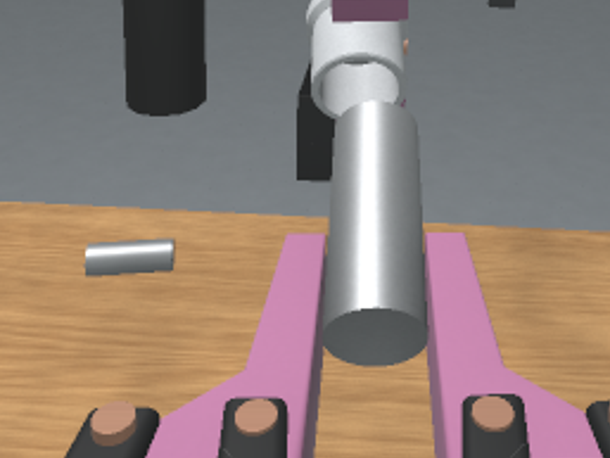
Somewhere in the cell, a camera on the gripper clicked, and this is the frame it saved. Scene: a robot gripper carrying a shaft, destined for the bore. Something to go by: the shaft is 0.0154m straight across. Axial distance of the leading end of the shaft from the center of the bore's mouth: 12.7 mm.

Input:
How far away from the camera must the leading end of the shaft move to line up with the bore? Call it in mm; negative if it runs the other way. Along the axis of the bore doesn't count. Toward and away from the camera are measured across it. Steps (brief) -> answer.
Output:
Tip at (376, 130), bore at (359, 90)
Gap along the axis ≈ 12.7 mm
Pushed straight in, it lands at (373, 83)
Its miss has a component of 6.5 px closer to the camera
Scale that way ≈ 3.72 px/mm
Offset = 6.5 / 3.72 = 1.7 mm
Answer: 1.7

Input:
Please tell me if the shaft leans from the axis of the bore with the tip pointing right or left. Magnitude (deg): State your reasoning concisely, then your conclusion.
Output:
Tip at (376, 130)
30 mm back along its center line: (375, 276)
If it were straight, that would be at (383, 275)
The difference has a component of 8.4 px left
At about 6.49 px/mm, that's 8.4 / 6.49 = 1.3 mm
Its rear end leans asin(1.3 / 30) = 2° that way, so its tip points right
Answer: 2° right

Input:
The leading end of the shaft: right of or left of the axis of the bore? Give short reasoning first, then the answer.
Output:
Tip at (376, 130), bore at (359, 90)
Gap along the axis ≈ 12.7 mm
Pushed straight in, it lands at (373, 83)
Its miss has a component of 14.8 px right
Scale that way ≈ 5.07 px/mm
Offset = 14.8 / 5.07 = 2.9 mm
Answer: right

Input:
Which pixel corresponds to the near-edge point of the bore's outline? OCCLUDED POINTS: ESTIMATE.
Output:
(357, 60)

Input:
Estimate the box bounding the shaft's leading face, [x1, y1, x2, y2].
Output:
[334, 101, 417, 158]

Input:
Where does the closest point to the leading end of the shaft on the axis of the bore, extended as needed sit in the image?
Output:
(360, 138)

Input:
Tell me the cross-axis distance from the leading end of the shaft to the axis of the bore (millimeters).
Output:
3.4
